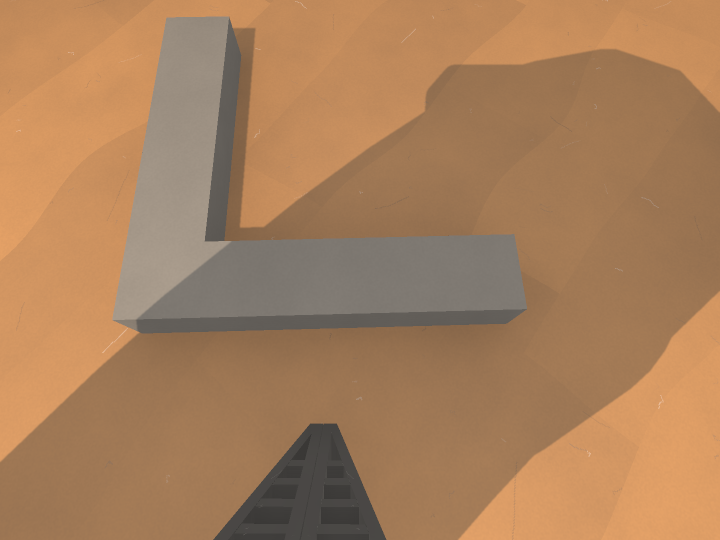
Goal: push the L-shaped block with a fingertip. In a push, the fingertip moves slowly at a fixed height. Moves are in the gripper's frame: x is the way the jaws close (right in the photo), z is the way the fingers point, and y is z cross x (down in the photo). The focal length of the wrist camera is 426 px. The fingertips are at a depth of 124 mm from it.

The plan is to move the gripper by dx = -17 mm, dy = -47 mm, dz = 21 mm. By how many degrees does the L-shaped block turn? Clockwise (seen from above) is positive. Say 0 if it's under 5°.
0

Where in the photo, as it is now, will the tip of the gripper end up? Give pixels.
(279, 276)

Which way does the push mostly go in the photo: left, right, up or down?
up

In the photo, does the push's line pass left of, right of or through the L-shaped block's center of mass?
Through it
